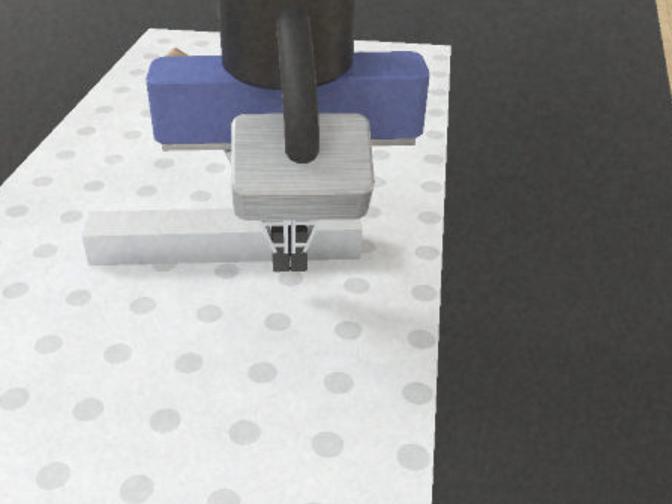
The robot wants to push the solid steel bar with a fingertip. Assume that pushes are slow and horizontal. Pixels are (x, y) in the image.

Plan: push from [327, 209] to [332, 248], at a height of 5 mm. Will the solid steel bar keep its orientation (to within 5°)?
No.

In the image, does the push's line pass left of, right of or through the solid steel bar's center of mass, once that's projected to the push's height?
Right of it

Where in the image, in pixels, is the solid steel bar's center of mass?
[224, 235]
